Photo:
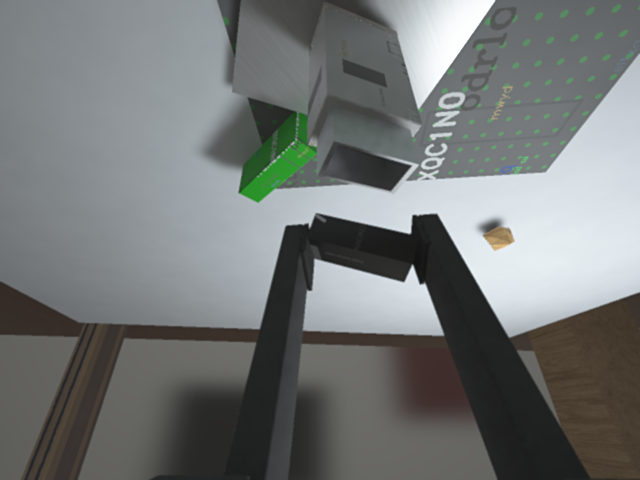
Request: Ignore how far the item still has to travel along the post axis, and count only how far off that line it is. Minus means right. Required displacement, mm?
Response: -4.1 mm
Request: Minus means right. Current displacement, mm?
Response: 4.1 mm
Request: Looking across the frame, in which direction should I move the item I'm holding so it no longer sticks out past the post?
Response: To the right.
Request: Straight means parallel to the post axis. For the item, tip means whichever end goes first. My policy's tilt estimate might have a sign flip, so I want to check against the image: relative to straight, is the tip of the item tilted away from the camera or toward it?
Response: The tip is tilted toward the camera.
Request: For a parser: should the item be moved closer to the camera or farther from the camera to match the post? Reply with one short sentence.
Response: It should be moved closer to the camera.
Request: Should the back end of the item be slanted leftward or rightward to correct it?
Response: It should be slanted rightward.
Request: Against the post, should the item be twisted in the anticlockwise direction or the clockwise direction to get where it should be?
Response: clockwise
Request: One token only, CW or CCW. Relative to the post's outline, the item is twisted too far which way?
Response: CCW
